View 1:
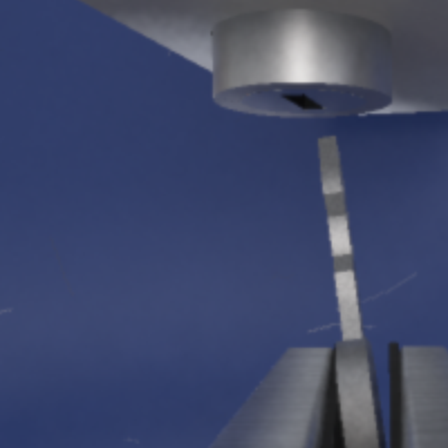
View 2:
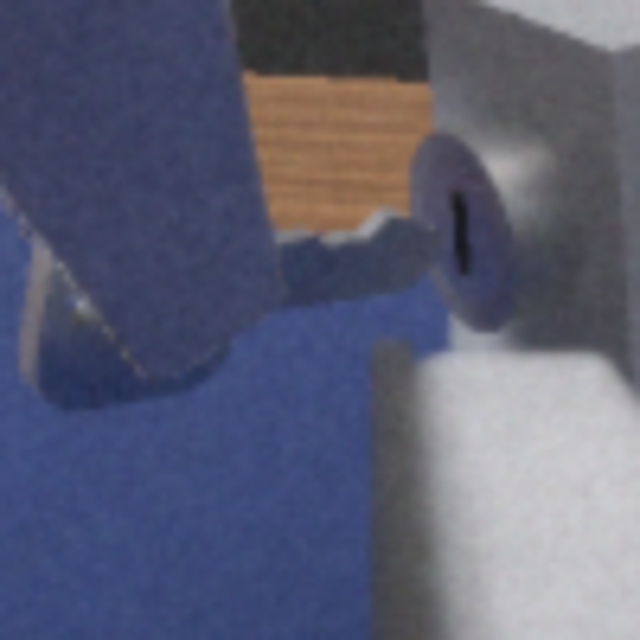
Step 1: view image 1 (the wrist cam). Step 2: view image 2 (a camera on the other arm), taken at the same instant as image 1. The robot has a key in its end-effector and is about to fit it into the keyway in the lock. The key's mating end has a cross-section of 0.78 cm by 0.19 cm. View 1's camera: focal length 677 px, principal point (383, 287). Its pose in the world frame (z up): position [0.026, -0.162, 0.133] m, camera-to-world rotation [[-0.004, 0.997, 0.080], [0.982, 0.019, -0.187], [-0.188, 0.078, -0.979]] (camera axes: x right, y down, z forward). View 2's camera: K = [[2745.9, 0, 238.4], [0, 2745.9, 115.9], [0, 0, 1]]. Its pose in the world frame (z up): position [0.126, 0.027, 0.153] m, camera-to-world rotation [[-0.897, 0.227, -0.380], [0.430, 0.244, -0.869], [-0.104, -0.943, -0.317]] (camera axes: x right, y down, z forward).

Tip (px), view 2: (434, 244)
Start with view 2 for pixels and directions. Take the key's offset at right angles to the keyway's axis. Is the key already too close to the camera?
Yes
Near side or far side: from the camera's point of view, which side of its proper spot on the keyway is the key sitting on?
Near side
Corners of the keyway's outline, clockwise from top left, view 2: (450, 186), (465, 193), (472, 279), (457, 271)
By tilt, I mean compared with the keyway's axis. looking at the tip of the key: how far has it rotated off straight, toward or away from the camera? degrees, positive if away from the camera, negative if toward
+13°
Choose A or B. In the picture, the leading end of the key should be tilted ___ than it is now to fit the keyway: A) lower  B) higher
B
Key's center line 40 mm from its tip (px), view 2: (67, 297)
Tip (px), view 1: (327, 140)
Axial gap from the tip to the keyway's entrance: 5 mm
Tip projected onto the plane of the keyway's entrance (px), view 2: (476, 232)
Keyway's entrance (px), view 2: (461, 232)
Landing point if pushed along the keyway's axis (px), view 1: (327, 99)
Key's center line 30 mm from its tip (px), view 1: (364, 415)
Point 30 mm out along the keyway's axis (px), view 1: (309, 367)
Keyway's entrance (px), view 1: (304, 102)
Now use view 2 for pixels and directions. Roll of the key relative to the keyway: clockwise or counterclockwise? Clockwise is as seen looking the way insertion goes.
Clockwise
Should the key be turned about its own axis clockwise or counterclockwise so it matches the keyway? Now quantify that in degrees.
Counterclockwise, 10°
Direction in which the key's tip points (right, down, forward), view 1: [-0.14, -0.98, 0.14]
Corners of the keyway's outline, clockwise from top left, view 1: (279, 94), (303, 93), (326, 108), (304, 109)
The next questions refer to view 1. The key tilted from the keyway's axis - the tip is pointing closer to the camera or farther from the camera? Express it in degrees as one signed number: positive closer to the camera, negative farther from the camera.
-13
